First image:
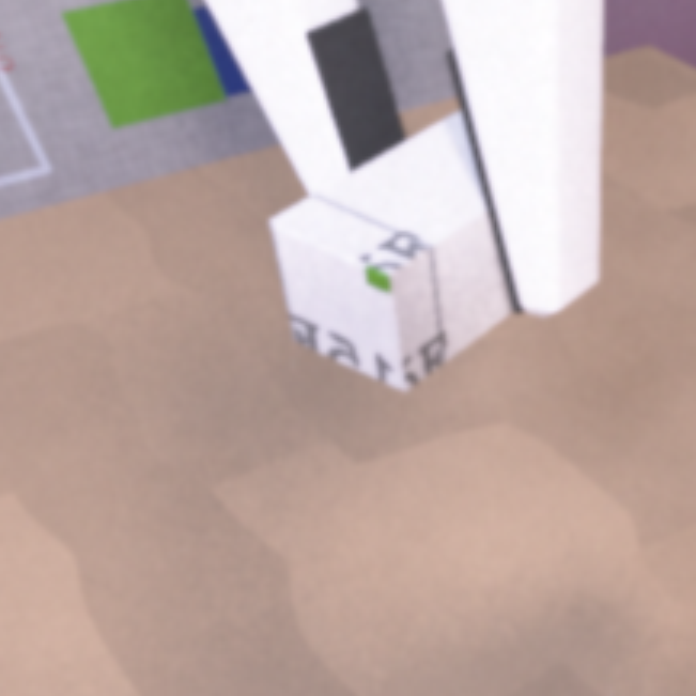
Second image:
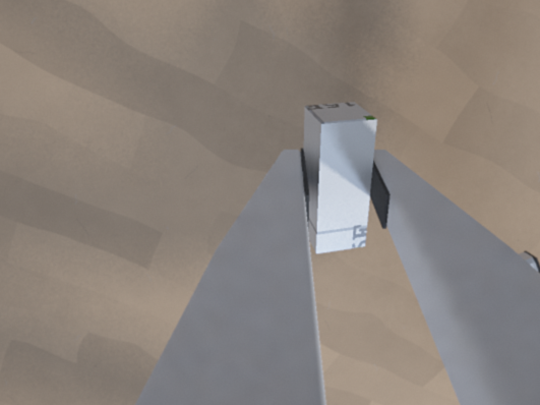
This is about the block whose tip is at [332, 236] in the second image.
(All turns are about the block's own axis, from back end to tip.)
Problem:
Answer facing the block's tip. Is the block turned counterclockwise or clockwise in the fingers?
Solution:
clockwise
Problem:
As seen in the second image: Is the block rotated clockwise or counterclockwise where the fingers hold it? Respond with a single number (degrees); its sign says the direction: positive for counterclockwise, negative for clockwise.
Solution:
13.5
